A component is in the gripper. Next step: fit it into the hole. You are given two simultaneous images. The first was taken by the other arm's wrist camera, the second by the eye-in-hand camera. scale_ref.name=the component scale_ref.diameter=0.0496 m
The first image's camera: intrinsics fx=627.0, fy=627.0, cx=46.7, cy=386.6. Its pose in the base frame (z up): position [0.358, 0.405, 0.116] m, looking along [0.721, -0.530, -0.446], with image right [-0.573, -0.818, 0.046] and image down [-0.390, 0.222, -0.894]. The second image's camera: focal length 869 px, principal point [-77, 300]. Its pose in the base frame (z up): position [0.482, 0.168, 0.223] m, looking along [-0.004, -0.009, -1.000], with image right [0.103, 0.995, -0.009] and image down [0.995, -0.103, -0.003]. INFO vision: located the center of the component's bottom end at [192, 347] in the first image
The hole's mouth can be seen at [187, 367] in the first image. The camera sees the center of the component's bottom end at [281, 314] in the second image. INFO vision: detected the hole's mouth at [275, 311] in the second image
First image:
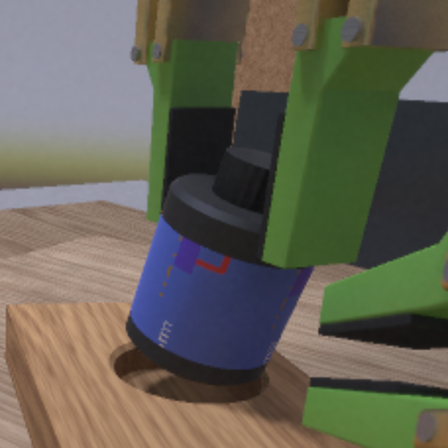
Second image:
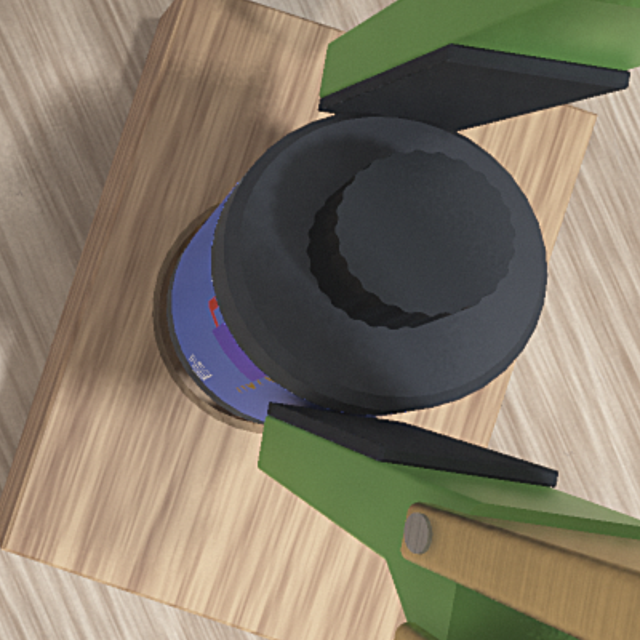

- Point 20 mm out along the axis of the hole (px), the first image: [196, 313]
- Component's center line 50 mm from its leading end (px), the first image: [247, 209]
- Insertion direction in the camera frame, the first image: [-0.05, 0.89, 0.45]
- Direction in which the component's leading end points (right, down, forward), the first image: [-0.21, 0.81, 0.55]
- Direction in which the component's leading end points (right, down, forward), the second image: [0.08, 0.20, 0.98]
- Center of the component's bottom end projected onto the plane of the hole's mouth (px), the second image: [268, 313]
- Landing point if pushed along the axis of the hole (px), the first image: [189, 365]

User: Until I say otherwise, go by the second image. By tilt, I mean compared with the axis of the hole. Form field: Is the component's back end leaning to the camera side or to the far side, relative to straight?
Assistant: The back end leans 5° to the camera side.

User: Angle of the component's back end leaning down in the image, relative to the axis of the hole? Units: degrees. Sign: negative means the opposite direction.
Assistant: -11

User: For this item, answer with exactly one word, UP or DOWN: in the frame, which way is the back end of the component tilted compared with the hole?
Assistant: UP

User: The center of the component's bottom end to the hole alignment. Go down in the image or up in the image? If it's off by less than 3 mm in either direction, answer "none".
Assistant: none

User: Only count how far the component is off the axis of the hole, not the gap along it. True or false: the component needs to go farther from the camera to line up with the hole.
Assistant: True

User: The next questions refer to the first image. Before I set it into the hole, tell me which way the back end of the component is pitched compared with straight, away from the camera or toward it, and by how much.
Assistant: Toward the camera by 5°

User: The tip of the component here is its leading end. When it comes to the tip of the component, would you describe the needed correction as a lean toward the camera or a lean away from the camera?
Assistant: Toward
